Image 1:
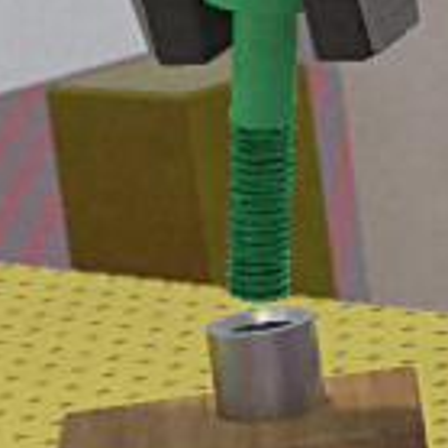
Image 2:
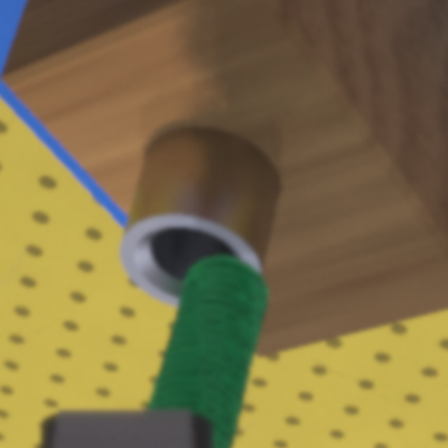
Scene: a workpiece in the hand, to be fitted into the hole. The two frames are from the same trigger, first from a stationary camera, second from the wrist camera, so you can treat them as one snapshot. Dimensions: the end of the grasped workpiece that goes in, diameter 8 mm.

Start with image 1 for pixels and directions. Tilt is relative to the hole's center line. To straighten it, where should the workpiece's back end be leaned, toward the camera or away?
It should be leaned away from the camera.

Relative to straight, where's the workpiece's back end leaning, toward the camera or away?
It's leaning toward the camera.

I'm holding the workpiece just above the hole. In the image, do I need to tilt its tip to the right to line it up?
Yes

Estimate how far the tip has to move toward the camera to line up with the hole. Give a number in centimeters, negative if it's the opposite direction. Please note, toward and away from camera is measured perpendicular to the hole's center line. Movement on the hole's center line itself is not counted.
-0.57

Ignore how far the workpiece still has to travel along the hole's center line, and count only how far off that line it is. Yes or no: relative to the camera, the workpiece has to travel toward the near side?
No

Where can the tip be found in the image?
(257, 293)

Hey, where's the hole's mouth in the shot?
(259, 320)

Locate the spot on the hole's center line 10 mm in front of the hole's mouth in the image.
(248, 242)

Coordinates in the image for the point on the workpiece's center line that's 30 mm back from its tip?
(264, 55)

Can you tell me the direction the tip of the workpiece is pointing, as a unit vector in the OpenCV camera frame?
[-0.04, 0.96, 0.27]

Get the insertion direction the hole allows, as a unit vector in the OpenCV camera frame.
[0.13, 0.98, 0.17]

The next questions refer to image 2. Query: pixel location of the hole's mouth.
(190, 265)

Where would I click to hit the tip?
(227, 288)

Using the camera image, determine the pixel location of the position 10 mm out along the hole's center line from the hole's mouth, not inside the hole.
(169, 349)

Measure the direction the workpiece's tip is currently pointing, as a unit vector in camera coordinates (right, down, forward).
[0.15, -0.77, 0.62]

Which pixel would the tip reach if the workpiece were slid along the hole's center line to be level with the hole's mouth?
(237, 247)

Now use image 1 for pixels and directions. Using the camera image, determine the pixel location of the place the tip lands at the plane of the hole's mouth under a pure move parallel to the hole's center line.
(263, 331)

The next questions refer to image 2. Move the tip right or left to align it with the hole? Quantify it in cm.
Left, 0.39 cm

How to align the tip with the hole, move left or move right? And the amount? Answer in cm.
Left, 0.39 cm
